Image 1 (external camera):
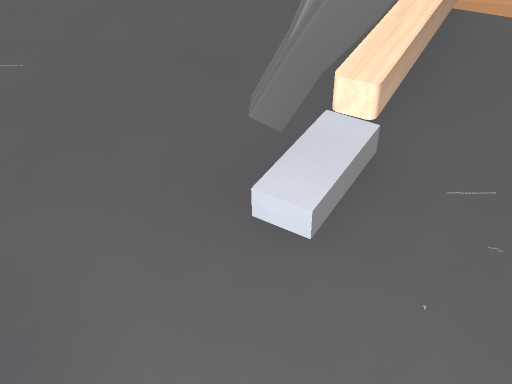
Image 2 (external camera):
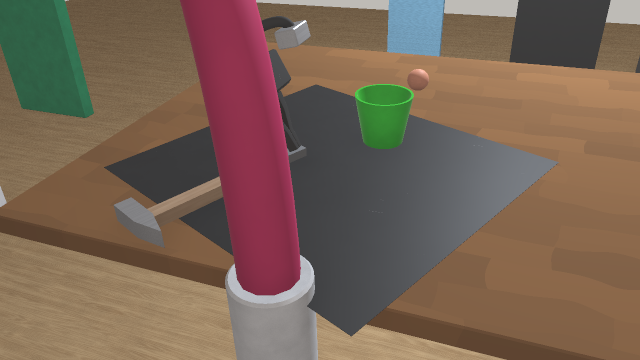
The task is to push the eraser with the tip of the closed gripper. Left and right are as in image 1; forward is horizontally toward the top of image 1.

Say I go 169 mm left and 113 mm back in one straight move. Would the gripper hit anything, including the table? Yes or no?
Yes
